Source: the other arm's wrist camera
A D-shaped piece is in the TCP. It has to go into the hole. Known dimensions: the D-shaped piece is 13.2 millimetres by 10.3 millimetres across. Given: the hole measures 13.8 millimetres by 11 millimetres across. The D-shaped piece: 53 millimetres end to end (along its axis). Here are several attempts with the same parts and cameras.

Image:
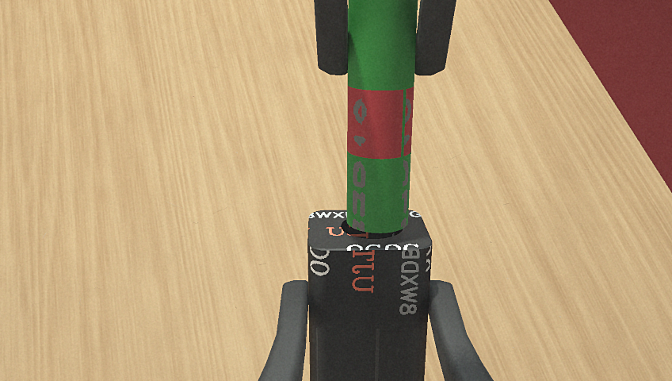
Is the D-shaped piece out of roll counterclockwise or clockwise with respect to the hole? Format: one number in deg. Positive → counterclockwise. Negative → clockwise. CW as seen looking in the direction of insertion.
2

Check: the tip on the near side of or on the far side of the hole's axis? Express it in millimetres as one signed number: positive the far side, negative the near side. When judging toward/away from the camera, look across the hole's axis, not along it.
-3.4

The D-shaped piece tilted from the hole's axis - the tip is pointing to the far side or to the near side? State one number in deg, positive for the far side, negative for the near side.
0

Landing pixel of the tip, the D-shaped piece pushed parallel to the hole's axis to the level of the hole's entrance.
(376, 232)

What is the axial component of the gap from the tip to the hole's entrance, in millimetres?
2.7 mm

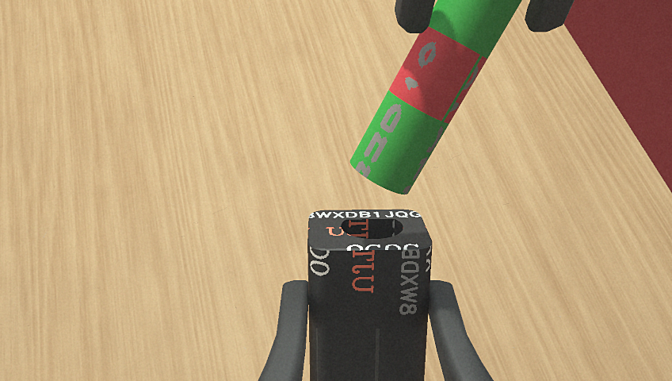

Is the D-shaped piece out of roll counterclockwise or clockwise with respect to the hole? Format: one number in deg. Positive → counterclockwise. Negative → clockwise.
0

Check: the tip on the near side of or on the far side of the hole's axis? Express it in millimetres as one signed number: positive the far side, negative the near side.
-10.0

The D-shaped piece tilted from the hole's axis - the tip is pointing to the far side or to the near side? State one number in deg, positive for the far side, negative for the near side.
-3

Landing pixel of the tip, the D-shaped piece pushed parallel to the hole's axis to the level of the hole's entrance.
(377, 245)

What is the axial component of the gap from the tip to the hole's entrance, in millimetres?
14.9 mm

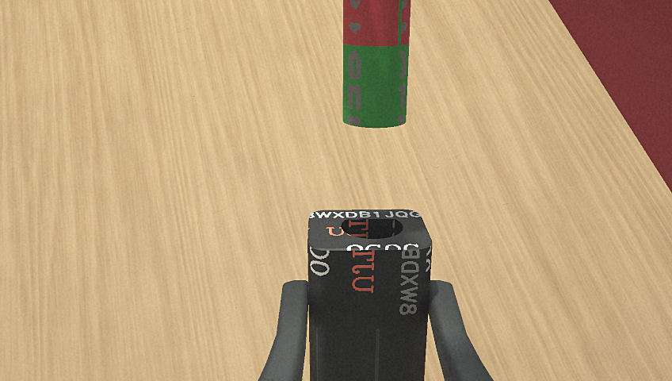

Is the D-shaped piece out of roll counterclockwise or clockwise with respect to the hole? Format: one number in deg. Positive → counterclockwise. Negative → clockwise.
0

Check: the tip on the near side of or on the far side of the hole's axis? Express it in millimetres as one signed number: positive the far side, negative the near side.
0.0

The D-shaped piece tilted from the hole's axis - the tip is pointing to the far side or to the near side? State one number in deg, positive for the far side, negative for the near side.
0

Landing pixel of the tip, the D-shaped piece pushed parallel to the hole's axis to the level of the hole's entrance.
(372, 226)

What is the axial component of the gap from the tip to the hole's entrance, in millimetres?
23.8 mm

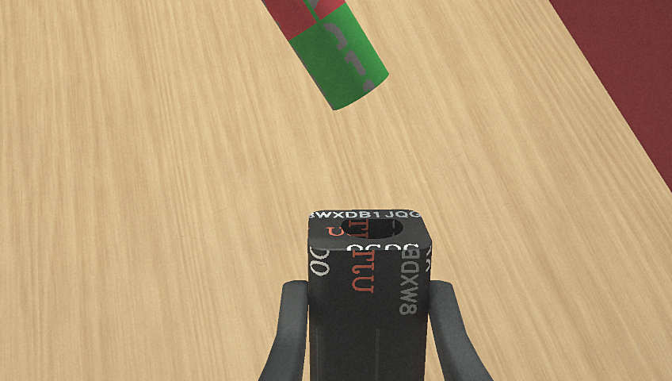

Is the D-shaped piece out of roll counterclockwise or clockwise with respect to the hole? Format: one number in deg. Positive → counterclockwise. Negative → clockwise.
-32

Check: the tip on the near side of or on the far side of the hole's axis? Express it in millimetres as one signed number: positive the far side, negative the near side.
-4.8

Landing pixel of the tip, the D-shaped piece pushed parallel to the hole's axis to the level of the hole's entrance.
(358, 234)

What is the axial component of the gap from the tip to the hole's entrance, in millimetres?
30.7 mm

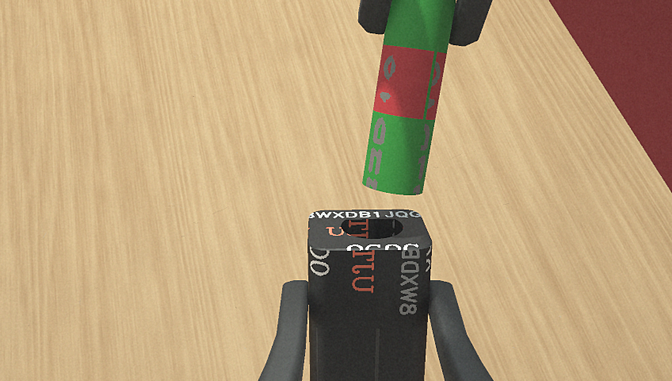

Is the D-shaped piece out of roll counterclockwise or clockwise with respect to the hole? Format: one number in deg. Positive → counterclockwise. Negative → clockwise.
-7

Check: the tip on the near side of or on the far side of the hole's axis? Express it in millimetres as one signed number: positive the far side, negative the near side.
-0.3

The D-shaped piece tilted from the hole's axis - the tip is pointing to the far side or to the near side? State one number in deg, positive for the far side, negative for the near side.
-7

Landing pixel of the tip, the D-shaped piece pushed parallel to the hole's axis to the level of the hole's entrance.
(391, 227)

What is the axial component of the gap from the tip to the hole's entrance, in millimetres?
9.4 mm
